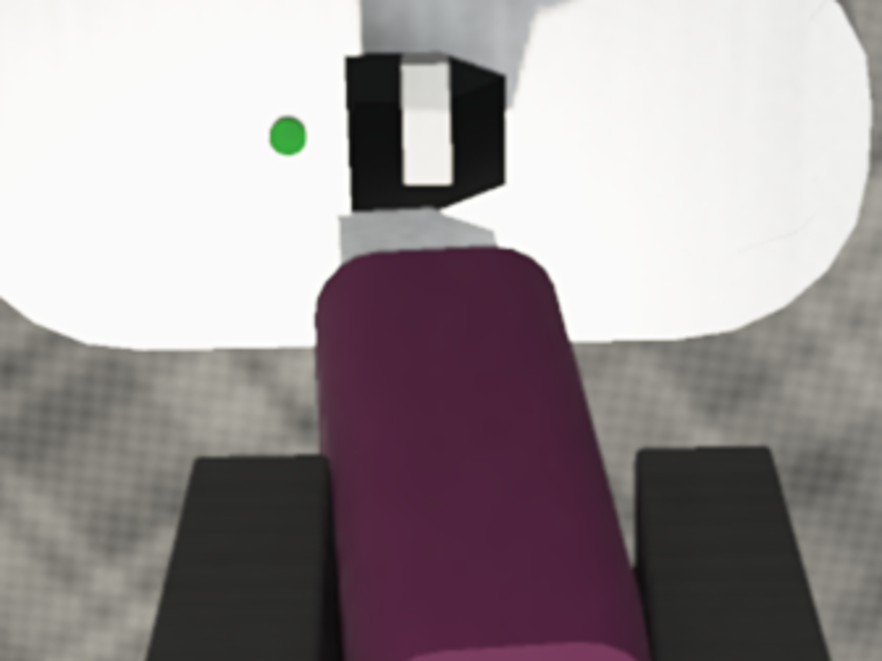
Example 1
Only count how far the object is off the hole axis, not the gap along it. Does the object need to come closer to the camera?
Yes.
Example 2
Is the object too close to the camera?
No.
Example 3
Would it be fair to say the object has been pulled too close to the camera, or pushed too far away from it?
pushed
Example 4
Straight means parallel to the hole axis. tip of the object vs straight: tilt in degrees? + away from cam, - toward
+5°
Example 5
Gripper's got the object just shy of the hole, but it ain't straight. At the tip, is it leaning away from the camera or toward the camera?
Away
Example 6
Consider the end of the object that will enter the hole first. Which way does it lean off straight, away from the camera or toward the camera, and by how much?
Away from the camera, 5°
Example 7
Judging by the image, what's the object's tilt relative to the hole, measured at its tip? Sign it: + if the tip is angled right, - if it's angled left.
-4°
